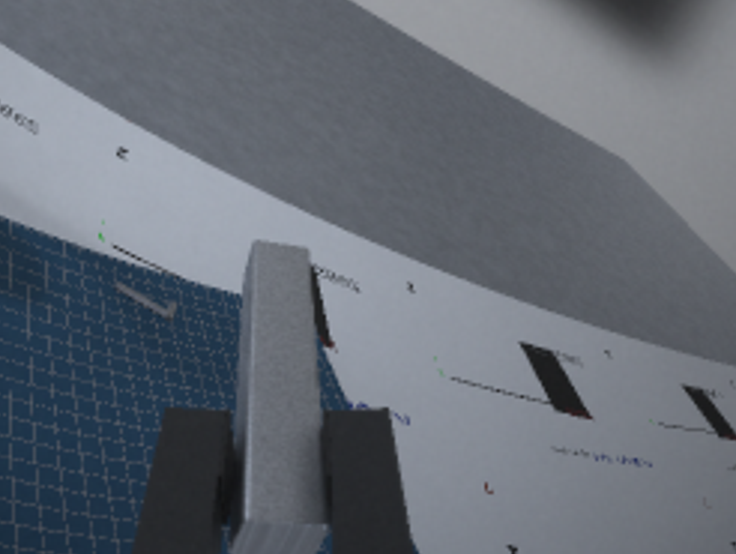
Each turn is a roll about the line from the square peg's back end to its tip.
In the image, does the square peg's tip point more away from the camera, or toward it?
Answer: Away

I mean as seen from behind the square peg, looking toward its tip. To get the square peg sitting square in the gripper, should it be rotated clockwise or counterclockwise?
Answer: Counterclockwise

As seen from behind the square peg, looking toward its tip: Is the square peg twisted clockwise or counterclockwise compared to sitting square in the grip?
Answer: Clockwise

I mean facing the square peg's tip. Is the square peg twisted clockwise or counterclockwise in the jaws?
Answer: Counterclockwise
